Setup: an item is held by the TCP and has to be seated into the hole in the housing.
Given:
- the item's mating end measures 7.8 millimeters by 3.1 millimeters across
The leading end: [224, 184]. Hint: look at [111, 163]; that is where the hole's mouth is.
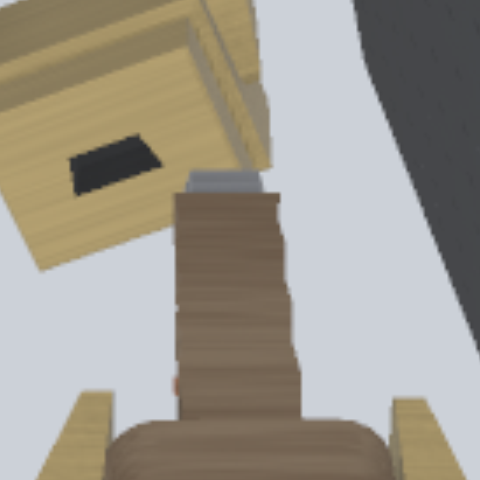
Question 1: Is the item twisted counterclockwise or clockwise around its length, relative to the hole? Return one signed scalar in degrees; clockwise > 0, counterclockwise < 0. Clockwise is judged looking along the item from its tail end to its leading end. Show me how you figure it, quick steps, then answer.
Across its leading end, its midline runs from [181, 184] to [266, 184]
Matched to the hole, that would run from [184, 198] to [263, 170]
So it's rolled about 23° clockwise
=> +23
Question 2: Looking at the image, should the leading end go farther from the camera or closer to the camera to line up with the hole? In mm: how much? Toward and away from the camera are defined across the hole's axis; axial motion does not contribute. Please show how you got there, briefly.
Leading end at [224, 184], hole at [111, 163]
Gap along the axis ≈ 7.5 mm
Pushed straight in, it lands at [223, 146]
Its miss has a component of 22.1 px closer to the camera
Scale that way ≈ 9.5 px/mm
Offset = 22.1 / 9.5 = 2.3 mm
=> 2.3 mm farther
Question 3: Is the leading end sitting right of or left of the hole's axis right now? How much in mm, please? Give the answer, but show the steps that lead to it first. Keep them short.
Leading end at [224, 184], hole at [111, 163]
Gap along the axis ≈ 7.5 mm
Pushed straight in, it lands at [223, 146]
Its miss has a component of 111.4 px right
Scale that way ≈ 10.71 px/mm
Offset = 111.4 / 10.71 = 10.4 mm
=> 10.4 mm right
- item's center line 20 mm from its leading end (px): [232, 300]
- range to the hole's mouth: 19.4 cm
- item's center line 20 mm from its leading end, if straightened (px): [225, 303]
